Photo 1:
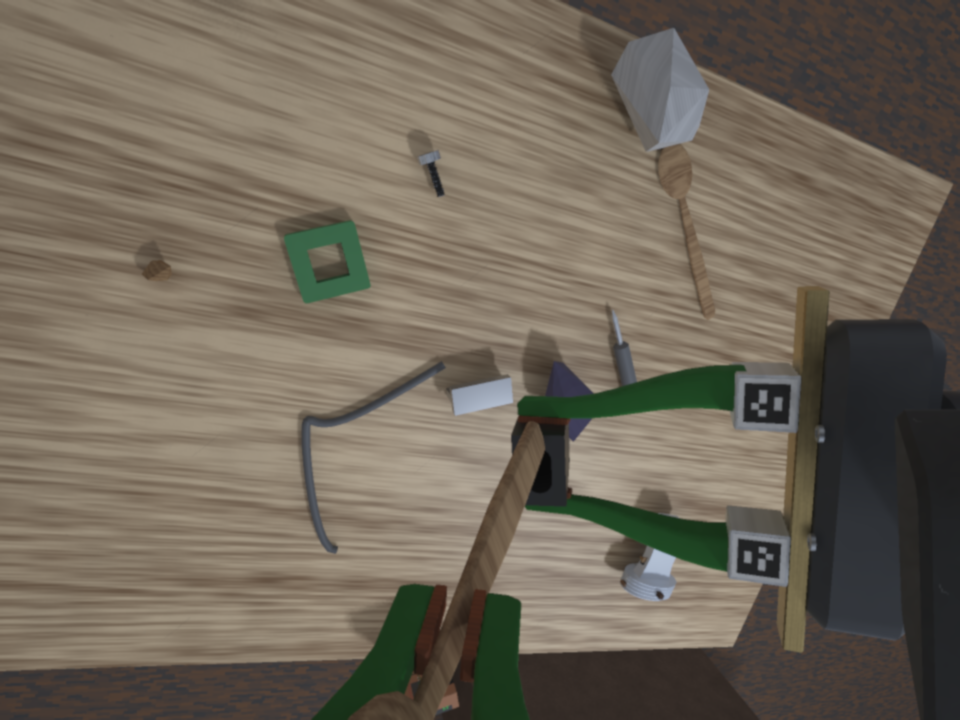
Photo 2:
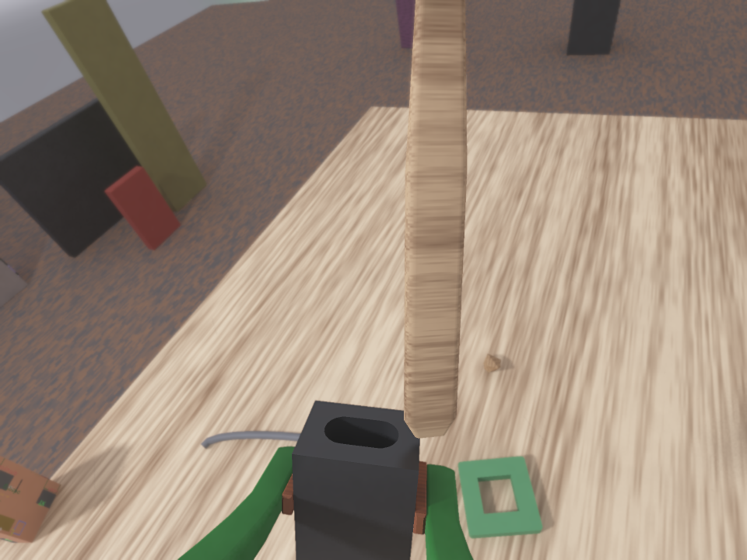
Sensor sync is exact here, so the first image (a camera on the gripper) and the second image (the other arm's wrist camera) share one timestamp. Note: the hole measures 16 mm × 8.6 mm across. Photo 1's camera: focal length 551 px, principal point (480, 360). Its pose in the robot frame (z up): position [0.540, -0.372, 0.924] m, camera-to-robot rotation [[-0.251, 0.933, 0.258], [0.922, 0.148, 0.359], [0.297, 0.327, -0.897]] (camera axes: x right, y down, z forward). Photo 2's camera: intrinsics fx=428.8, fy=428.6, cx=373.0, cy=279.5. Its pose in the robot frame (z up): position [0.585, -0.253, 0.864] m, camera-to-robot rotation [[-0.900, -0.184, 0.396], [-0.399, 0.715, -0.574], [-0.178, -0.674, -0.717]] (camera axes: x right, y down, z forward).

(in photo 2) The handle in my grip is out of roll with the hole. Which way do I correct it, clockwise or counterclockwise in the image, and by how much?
Clockwise, by 16°.
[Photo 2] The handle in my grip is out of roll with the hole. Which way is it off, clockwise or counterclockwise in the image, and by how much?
Counterclockwise, by 16°.
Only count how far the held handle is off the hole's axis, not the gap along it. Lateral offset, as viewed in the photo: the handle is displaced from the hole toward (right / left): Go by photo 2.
Right
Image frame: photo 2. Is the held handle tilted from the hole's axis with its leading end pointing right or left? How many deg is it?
Right, 3 deg
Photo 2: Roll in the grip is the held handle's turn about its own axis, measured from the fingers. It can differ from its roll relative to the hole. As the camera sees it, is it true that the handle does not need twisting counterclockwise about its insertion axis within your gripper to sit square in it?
Yes
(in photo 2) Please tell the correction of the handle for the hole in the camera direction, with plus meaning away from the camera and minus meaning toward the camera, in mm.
+1 mm
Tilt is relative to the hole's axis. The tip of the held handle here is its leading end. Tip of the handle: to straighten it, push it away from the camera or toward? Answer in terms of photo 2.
Away
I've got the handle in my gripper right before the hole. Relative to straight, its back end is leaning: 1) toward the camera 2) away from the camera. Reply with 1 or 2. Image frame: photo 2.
2
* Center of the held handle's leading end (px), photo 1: (537, 432)
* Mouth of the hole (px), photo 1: (538, 471)
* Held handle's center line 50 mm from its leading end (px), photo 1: (503, 514)
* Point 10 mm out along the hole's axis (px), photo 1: (536, 484)
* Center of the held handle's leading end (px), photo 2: (429, 434)
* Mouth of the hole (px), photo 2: (361, 431)
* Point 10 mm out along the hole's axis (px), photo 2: (362, 392)
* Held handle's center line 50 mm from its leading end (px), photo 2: (435, 189)
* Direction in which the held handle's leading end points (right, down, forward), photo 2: [0.01, 0.96, 0.27]
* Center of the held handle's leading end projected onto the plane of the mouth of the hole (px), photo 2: (429, 440)
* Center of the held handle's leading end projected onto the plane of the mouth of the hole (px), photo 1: (538, 430)
